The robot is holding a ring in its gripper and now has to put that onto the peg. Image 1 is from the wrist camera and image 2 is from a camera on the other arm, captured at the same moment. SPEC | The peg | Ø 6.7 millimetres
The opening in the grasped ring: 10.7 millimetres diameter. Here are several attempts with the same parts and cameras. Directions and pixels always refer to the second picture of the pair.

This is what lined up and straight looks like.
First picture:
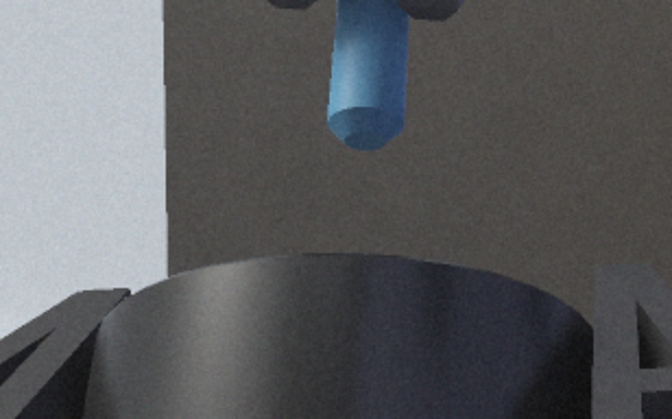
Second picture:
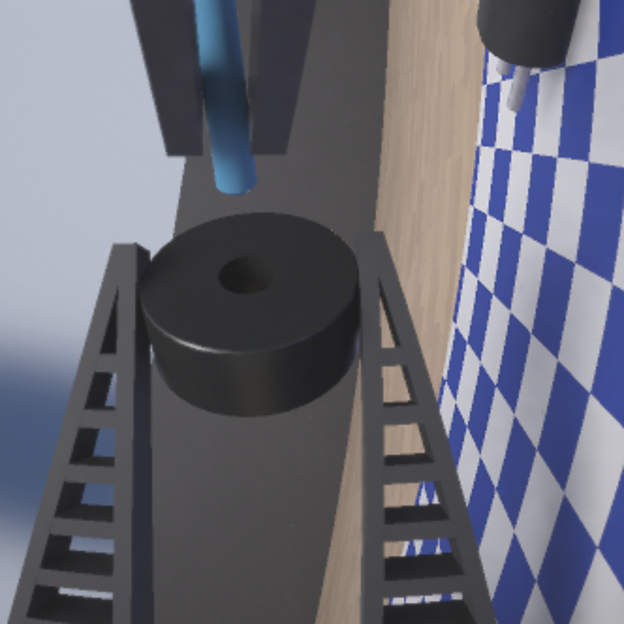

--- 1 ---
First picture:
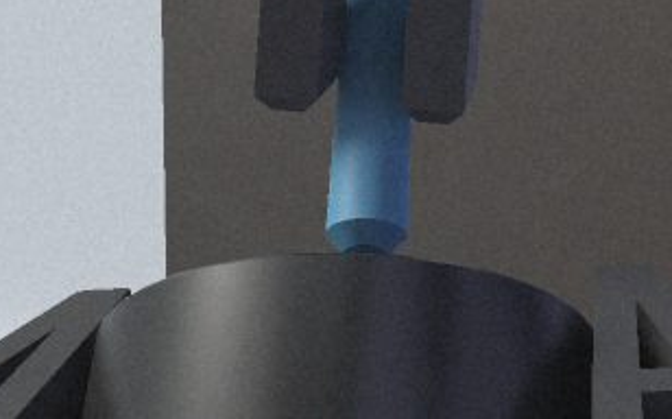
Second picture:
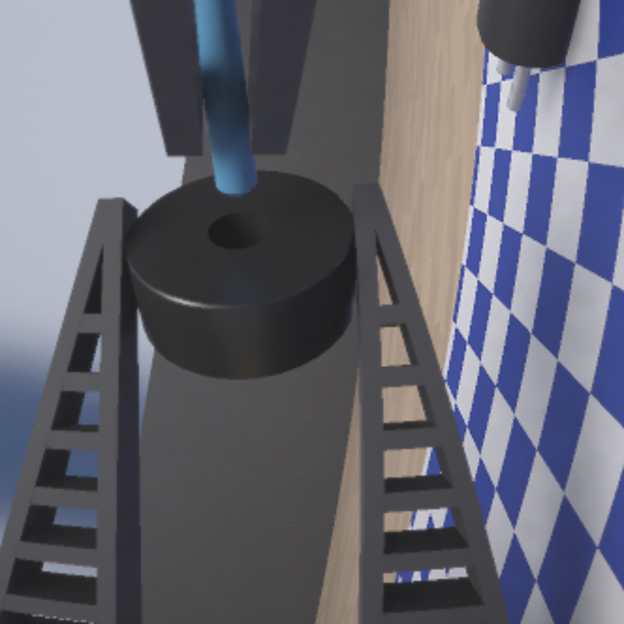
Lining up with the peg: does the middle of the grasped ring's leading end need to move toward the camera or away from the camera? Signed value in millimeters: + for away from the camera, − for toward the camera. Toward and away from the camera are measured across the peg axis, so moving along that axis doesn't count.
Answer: 0.1
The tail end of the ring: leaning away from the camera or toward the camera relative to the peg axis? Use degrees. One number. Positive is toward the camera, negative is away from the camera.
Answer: 0
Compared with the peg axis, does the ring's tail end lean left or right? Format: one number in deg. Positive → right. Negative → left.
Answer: 0
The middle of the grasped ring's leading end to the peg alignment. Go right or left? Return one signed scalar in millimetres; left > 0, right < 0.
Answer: -0.6
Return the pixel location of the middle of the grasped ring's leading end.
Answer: (239, 229)
